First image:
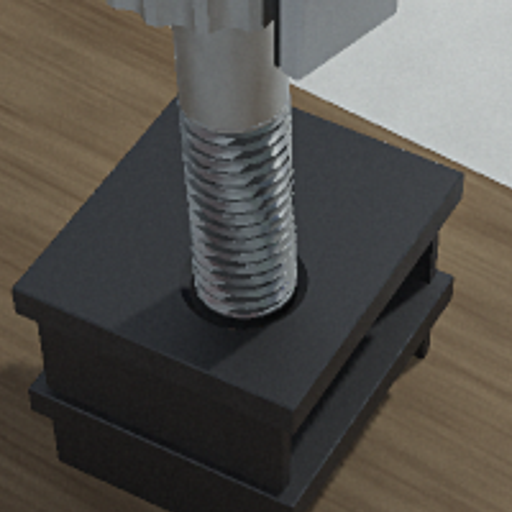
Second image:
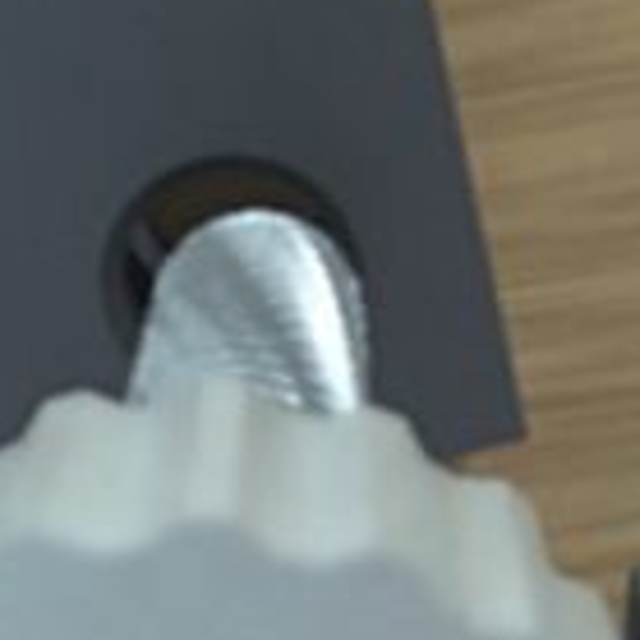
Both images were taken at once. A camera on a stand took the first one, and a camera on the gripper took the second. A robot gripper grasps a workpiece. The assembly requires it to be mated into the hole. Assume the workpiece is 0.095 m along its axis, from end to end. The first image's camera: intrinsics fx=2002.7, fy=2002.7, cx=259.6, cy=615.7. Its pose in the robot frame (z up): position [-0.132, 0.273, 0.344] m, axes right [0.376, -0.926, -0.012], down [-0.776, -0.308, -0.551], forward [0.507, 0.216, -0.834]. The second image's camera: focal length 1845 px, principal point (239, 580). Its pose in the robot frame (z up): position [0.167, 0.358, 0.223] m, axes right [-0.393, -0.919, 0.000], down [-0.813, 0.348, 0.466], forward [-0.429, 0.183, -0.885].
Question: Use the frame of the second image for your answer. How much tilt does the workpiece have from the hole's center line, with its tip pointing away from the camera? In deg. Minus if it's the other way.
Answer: 0
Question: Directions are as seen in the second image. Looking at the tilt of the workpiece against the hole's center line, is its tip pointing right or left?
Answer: Right
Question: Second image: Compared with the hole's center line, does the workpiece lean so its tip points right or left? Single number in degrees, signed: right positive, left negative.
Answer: 2
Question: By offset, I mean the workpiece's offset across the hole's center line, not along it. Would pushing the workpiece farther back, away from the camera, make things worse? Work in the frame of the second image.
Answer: Yes
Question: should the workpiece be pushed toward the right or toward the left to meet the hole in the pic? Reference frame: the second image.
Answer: toward the left
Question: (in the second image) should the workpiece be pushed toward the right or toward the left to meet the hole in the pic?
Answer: toward the left
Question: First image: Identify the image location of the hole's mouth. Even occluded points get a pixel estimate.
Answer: (243, 280)
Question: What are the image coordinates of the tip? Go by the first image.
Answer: (246, 283)
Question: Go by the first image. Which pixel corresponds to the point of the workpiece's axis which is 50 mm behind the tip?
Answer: (232, 77)
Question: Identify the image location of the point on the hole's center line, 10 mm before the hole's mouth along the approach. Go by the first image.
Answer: (242, 244)
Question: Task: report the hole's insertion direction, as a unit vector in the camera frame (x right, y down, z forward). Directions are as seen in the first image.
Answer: [0.01, 0.55, 0.83]
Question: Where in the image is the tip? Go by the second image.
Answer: (257, 310)
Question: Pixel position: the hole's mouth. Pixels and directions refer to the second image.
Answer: (231, 285)
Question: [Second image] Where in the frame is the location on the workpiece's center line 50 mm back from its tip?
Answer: (234, 549)
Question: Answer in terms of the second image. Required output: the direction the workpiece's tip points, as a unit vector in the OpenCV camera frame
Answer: [0.04, -0.46, 0.88]
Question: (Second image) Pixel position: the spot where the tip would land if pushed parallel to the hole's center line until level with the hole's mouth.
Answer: (257, 302)
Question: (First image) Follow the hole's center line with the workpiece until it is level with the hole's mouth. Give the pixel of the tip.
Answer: (246, 292)
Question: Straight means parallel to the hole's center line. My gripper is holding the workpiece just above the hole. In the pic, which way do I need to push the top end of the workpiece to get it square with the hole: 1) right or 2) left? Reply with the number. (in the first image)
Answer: 1
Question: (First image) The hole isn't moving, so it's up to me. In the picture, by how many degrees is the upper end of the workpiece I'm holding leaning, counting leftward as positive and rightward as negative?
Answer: 2°
